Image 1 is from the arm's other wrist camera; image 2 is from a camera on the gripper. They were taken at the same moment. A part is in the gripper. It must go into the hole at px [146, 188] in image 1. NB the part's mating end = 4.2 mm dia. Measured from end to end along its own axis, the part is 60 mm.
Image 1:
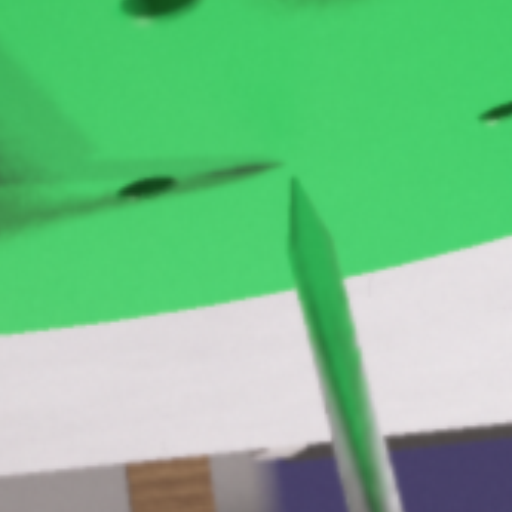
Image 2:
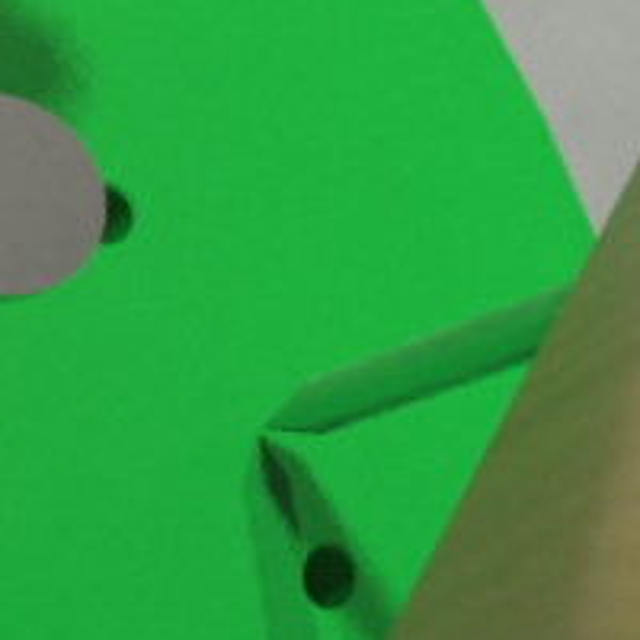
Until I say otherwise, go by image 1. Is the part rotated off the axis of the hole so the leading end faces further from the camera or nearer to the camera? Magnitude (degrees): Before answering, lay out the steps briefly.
If it were straight, the part would be seen about 73° from end-on
It's seen about 71° from end-on
Its tail end leans 73 - 71 = 2° nearer to the camera, so its leading end points further from the camera
Answer: 2° further

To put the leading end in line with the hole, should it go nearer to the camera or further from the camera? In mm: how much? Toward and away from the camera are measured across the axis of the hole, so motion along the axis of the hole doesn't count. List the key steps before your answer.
Image 1: leading end at (293, 177), hole at (146, 188)
Image 2: leading end at (267, 425), hole at (331, 577)
Let g be the gap along the axis, d the offset away from image 1's camera, and s the offset to the right in image 1
s ≈ 12.1 mm
In image 1 it looks 2.1 mm out along the axis: 0.95 g + 0.32 d - 0.02 s = 2.1
In image 2 it looks -1.5 mm out along the axis: 0.61 g + 0.69 d - 0.39 s = -1.5
Solving: g = 1.3 mm, d = 3.5 mm
Answer: 3.5 mm nearer

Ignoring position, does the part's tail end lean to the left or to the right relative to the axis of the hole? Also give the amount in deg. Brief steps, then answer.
Leading end at (293, 177)
20 mm back along its center line: (348, 399)
If it were straight, that would be at (360, 397)
The difference has a component of 13.0 px to the left
At about 11.93 px/mm, that's 13.0 / 11.93 = 1.1 mm
Its tail end leans asin(1.1 / 20) = 3° that way, so its leading end points to the right
Answer: 3° left

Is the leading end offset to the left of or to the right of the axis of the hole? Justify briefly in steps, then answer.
Leading end at (293, 177), hole at (146, 188)
Gap along the axis ≈ 1.3 mm
Pushed straight in, it lands at (289, 163)
Its miss has a component of 144.1 px to the right
Scale that way ≈ 11.91 px/mm
Offset = 144.1 / 11.91 = 12.1 mm
Answer: Right
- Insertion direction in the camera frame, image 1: [-0.30, -0.94, 0.14]
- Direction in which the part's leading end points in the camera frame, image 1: [-0.25, -0.95, 0.17]
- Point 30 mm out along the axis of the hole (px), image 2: (608, 475)
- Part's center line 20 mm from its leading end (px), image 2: (444, 361)
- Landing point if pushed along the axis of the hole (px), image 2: (257, 430)

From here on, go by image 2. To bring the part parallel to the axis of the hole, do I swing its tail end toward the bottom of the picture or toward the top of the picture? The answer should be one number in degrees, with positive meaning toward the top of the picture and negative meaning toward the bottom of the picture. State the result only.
+3

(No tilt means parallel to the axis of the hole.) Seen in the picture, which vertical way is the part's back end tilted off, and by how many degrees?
Down, 3°
